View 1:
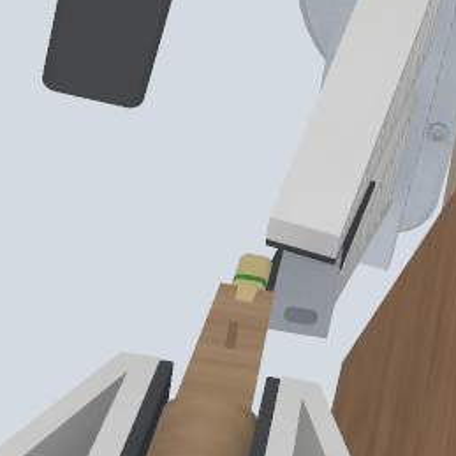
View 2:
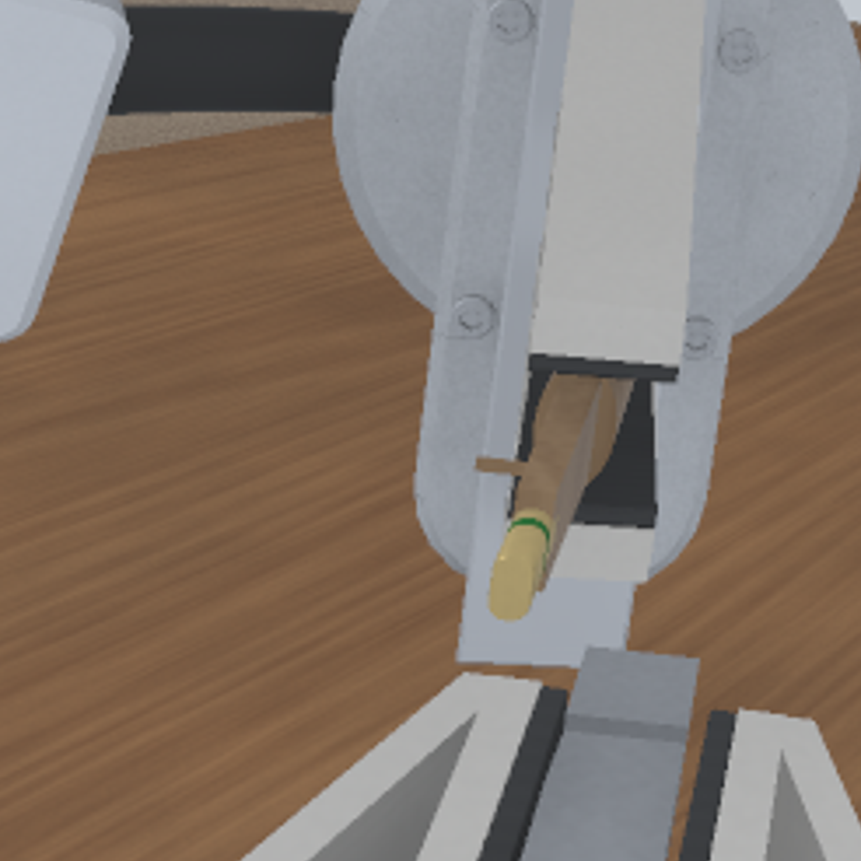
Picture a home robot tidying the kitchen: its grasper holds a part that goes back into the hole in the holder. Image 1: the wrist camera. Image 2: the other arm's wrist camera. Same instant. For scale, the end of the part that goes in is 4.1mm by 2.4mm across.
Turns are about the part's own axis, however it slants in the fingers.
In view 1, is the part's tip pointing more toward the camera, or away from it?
Away
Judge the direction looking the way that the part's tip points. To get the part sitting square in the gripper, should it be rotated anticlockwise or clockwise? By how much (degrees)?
0.0°
